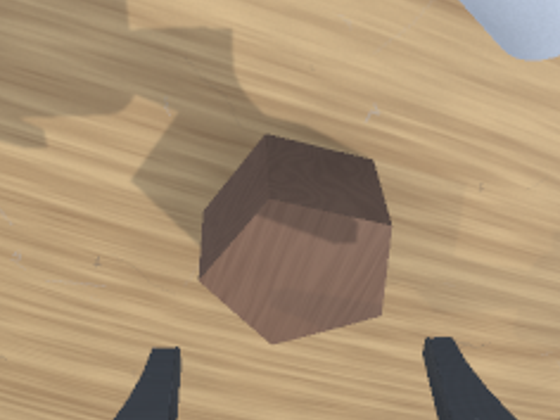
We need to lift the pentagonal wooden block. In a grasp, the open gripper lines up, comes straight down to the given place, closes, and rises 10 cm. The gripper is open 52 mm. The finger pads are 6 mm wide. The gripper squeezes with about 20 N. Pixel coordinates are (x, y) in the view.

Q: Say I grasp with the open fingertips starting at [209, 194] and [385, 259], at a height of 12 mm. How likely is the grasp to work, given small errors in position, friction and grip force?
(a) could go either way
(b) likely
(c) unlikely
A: a
